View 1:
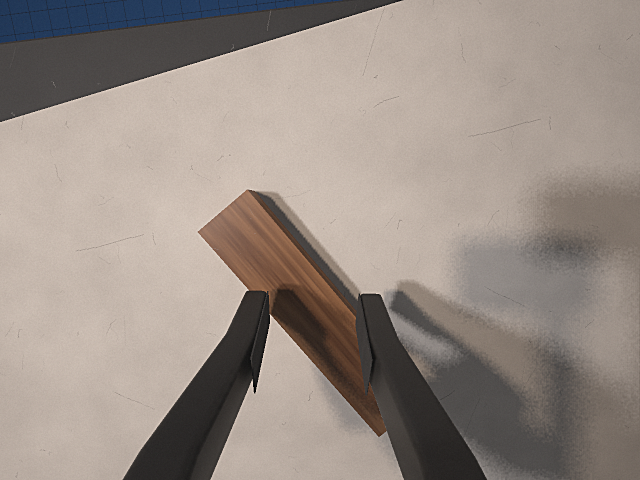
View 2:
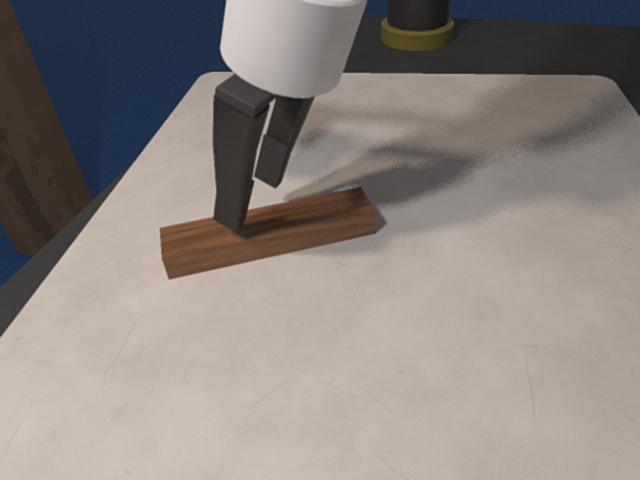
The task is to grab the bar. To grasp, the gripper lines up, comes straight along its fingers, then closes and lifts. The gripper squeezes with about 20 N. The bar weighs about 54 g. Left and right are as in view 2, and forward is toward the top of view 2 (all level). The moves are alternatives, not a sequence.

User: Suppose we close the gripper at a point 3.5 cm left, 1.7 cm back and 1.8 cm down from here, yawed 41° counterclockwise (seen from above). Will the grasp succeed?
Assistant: Yes.

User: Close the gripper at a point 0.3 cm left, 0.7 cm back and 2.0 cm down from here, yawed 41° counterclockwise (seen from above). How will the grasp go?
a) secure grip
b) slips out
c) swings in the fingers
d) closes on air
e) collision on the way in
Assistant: a

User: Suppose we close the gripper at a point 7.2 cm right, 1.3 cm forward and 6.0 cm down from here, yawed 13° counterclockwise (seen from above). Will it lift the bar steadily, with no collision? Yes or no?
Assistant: No

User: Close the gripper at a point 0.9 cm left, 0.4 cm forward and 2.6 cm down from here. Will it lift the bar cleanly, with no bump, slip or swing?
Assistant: No.

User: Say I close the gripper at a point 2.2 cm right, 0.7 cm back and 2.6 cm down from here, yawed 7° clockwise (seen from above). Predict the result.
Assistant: A finger hits the bar on the way in.

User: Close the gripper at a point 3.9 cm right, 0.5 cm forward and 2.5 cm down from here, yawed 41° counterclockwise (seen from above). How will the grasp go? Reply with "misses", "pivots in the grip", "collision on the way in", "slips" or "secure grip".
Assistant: secure grip

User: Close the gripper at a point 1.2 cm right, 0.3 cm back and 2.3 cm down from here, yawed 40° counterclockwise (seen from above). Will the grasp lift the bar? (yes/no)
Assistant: yes

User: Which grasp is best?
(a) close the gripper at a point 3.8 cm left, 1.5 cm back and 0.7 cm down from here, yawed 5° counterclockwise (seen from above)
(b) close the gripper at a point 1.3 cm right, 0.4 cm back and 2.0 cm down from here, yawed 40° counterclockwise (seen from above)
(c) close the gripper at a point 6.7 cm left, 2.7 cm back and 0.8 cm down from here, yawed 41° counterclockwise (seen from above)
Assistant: (b)

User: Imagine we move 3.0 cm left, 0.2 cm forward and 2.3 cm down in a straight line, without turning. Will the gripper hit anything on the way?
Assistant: Yes.

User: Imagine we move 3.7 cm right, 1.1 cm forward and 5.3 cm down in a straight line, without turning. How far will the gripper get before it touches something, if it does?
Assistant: About 1.6 cm
